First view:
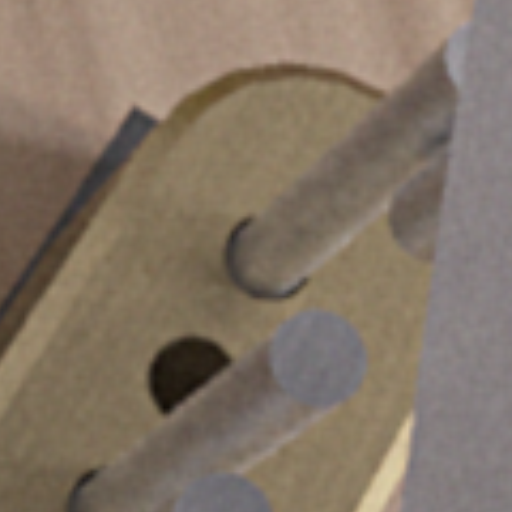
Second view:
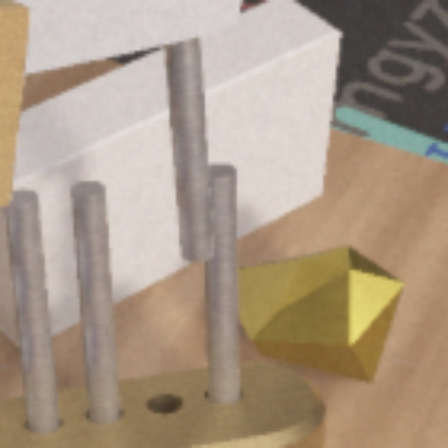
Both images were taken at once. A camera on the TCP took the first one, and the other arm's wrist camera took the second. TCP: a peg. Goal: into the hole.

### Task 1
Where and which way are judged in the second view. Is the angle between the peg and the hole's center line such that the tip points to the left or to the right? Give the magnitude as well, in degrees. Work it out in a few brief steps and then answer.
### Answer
Tip at (197, 253)
30 mm back along its center line: (183, 63)
If it were straight, that would be at (192, 61)
The difference has a component of 8.5 px to the left
At about 7.15 px/mm, that's 8.5 / 7.15 = 1.2 mm
Its rear end leans asin(1.2 / 30) = 2° that way, so its tip points to the right
Final answer: 2 degrees right
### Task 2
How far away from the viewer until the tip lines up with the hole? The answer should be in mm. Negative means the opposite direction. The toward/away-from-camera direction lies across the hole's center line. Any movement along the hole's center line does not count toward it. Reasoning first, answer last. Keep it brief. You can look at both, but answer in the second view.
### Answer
The second view: tip at (197, 253), hole at (164, 403)
The first view: tip at (430, 219), hole at (193, 381)
Let g be the gap along the axis, d the offset away from the second view's camera, and s the offset to the right in the second view
s ≈ 6.1 mm
In the second view it looks 22.5 mm out along the axis: 0.85 g + 0.53 d - 0.01 s = 22.5
In the first view it looks 1.5 mm across the axis (down is positive): -1.0 d - 0.09 s = 1.5
Solving: g = 27.8 mm, d = -2.0 mm
Final answer: +2.0
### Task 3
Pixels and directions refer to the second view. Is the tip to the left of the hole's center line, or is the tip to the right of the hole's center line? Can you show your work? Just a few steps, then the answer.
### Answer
Tip at (197, 253), hole at (164, 403)
Gap along the axis ≈ 28.0 mm
Pushed straight in, it lands at (202, 409)
Its miss has a component of 37.6 px to the right
Scale that way ≈ 6.2 px/mm
Offset = 37.6 / 6.2 = 6.1 mm
Final answer: right
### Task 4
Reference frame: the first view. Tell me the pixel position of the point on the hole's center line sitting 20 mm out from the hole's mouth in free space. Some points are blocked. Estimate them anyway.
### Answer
(291, 300)
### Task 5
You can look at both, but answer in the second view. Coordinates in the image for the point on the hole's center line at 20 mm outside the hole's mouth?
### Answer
(159, 295)
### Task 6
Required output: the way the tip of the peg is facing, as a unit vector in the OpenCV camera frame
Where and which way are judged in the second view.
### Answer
[0.06, 0.78, 0.62]
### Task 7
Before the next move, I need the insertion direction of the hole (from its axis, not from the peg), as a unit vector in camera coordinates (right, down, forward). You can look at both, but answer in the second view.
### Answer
[0.02, 0.80, 0.61]
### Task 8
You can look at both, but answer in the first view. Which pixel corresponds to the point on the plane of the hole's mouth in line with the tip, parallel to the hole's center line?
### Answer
(279, 340)
